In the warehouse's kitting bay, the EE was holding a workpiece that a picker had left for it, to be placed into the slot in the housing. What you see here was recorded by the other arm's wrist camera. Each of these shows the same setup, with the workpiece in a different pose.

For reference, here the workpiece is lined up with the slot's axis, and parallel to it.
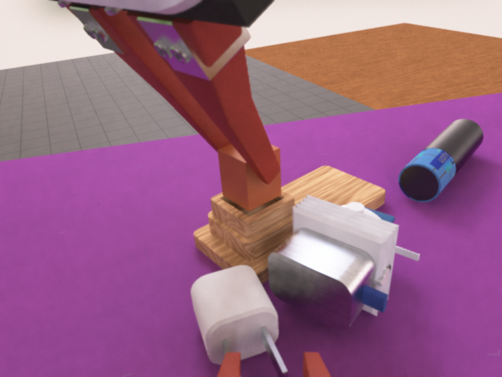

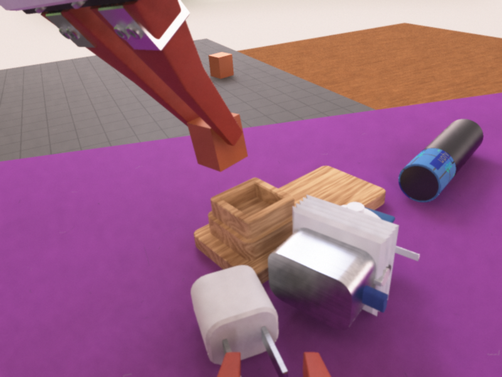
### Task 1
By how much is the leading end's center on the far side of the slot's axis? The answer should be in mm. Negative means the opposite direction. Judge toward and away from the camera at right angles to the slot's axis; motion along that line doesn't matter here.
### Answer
32.2

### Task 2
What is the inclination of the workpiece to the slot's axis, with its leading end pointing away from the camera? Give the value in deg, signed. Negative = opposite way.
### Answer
-1

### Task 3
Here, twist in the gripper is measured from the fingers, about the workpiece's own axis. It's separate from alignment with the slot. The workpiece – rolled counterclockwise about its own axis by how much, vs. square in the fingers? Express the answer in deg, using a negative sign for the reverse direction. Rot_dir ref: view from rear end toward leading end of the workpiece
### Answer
0

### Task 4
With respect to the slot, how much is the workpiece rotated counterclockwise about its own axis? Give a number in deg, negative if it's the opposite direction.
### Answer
4

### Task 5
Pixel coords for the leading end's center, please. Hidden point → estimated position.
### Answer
[222, 160]

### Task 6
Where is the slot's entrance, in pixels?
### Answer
[252, 197]

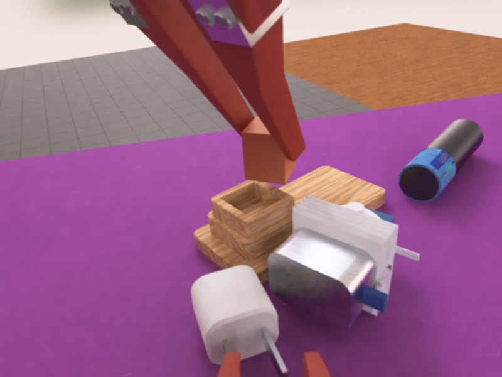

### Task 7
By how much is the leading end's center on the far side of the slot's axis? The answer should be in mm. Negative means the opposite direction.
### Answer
8.5

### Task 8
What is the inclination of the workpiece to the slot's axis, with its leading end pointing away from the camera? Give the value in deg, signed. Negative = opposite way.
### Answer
0

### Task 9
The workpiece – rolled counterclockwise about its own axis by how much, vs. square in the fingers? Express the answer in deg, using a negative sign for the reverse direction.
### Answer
30

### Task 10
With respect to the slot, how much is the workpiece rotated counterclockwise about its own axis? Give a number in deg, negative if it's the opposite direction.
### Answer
30

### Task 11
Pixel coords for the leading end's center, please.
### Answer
[271, 172]

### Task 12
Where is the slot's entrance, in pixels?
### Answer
[252, 197]
